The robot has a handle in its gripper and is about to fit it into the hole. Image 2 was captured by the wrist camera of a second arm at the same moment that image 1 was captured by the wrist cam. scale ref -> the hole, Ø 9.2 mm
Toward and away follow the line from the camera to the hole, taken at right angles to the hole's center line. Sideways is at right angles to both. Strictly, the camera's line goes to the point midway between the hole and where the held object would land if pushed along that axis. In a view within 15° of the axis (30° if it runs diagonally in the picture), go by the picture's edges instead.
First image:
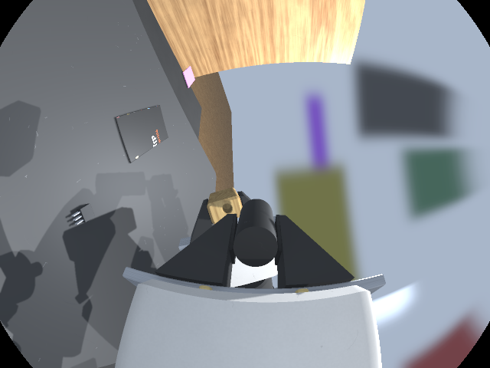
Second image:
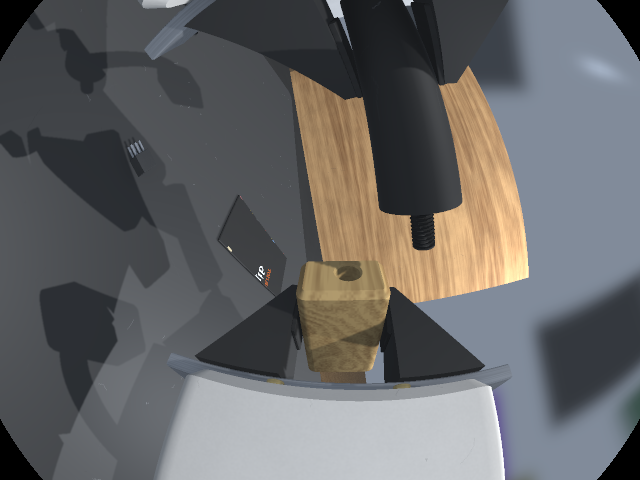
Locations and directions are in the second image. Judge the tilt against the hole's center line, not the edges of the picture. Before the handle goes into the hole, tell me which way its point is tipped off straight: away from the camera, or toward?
Toward
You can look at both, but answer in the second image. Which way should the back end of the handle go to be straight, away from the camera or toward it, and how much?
Toward the camera, 6 degrees.
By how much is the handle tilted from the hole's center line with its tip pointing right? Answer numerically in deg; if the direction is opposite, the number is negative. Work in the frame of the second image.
13
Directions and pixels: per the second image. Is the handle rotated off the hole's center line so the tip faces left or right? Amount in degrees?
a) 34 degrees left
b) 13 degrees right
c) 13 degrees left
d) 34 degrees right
b
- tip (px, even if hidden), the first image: (256, 211)
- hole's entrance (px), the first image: (227, 208)
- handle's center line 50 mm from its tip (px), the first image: (256, 226)
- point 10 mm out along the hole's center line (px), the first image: (227, 211)
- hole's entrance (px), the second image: (348, 271)
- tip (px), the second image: (423, 245)
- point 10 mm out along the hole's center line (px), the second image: (348, 249)
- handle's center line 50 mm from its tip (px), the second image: (399, 87)
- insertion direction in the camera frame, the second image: [0.05, 0.87, 0.50]
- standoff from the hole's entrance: 14.5 mm
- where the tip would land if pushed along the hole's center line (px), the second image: (415, 279)
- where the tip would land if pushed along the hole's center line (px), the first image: (253, 207)
